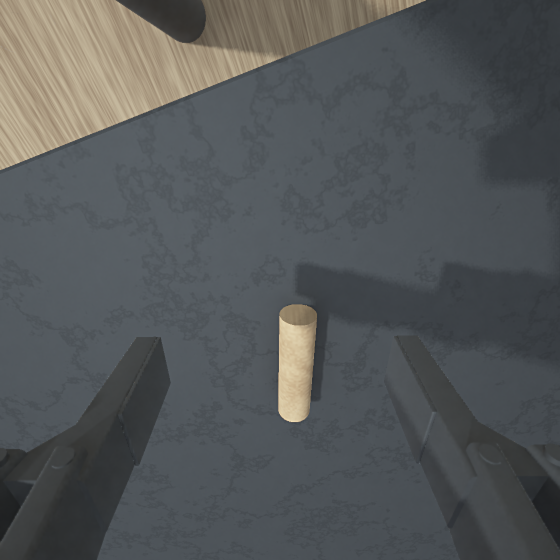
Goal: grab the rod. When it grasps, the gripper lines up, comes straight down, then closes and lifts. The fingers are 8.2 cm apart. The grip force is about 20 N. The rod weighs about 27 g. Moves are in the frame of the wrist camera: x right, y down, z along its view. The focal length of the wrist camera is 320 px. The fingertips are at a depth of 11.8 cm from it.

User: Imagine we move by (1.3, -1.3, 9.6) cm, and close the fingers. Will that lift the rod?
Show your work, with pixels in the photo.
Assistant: Open fingertips: (236, 305) and (359, 304)
Their height above the table: 0.9 cm
Way in: clear.
The fingers overlap it by 1.6 cm from their tips.
Width at the pads: 2.4 cm
Once gripped, the pads press on it head-on.
Weight: about 27 g
Center of mass: (295, 365), 4.4 cm horizontally from the middle of where it's gripped
The pads can hold that.
Answer: Yes.

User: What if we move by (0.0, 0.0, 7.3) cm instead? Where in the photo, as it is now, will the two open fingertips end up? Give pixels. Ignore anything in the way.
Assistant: (209, 329) and (346, 328)

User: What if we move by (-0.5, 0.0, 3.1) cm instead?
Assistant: (179, 343) and (354, 342)

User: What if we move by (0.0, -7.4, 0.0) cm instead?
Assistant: (166, 160) and (388, 160)

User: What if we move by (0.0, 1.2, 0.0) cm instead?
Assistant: (166, 393) and (388, 391)
